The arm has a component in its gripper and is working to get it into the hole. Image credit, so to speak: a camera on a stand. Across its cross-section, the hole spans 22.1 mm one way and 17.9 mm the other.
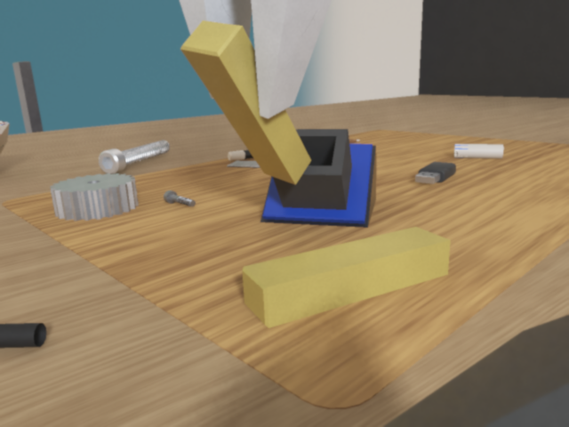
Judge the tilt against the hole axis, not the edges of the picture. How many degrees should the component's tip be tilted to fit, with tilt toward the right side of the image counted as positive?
-10°
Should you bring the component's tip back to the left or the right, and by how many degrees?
The left, 10°
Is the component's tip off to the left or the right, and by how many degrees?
The right, 10°
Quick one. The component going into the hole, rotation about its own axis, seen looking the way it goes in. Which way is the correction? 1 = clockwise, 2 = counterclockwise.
2
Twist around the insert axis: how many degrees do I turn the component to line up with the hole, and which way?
24°, counterclockwise
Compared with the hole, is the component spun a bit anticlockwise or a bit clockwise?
clockwise
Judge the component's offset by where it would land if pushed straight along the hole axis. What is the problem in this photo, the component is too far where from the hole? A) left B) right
A
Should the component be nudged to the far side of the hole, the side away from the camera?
Yes
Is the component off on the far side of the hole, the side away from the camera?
No
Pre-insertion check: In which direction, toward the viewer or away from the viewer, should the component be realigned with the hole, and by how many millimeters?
Away from the viewer, 10.1 mm
